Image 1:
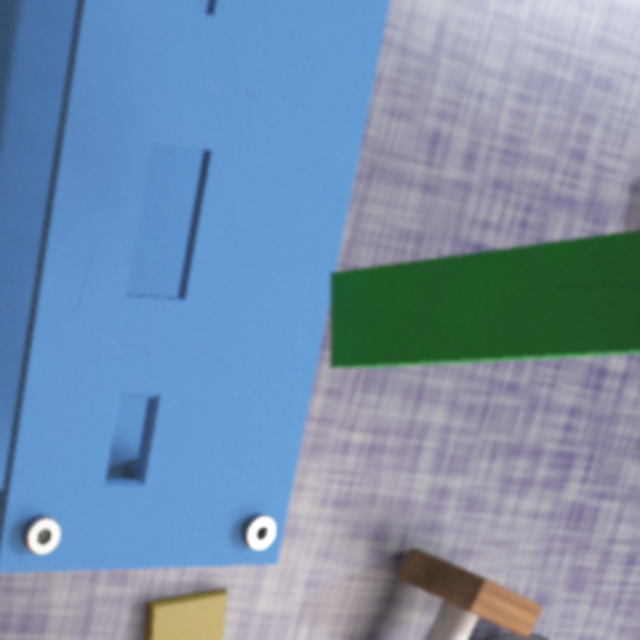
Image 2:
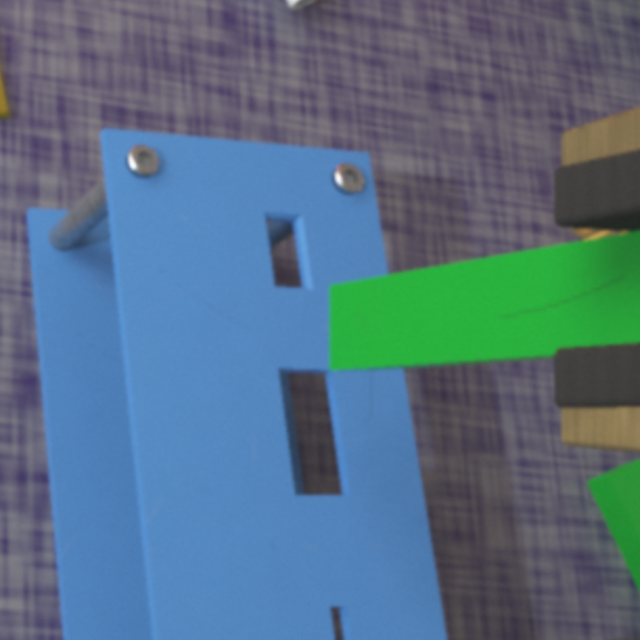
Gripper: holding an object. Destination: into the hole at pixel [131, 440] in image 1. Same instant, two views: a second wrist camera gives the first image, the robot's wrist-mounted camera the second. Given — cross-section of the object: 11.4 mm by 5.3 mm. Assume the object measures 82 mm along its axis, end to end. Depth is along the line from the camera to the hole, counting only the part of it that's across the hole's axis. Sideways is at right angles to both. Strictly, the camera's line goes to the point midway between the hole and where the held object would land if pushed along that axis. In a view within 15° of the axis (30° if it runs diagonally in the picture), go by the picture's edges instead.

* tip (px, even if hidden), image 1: (344, 321)
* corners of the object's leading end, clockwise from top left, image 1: (330, 276), (358, 278), (358, 365), (330, 364)
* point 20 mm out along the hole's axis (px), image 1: (225, 482)
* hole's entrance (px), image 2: (288, 251)
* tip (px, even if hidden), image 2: (344, 328)
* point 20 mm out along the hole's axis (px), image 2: (369, 198)
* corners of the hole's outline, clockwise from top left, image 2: (268, 215), (299, 218), (309, 286), (277, 284)
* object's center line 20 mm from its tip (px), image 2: (449, 315)
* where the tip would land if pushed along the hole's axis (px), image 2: (248, 378)
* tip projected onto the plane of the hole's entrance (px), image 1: (220, 289)
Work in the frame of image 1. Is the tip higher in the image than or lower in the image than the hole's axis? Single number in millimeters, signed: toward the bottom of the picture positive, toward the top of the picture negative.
-23.2
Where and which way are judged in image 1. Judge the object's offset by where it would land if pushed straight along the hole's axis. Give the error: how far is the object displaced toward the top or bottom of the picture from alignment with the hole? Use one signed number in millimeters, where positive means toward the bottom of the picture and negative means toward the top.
-23.2 mm
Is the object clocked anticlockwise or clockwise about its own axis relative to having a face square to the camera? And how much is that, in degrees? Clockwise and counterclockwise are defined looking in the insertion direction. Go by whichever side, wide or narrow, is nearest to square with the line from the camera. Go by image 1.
6° clockwise
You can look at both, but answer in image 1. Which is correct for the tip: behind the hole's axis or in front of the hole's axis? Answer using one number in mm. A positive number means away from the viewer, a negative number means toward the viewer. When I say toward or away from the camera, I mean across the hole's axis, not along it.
5.2
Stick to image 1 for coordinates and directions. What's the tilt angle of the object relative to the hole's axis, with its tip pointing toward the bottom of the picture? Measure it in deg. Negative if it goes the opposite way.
14
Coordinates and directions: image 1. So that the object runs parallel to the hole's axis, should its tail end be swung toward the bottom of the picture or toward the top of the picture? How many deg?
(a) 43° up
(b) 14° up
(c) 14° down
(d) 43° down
c
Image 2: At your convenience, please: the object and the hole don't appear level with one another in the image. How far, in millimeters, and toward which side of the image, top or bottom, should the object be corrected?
Toward the top, 13.7 mm
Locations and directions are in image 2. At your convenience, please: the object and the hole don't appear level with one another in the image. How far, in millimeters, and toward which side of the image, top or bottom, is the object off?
Toward the bottom, 13.7 mm
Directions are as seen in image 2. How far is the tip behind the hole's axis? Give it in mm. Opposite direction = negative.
-19.4
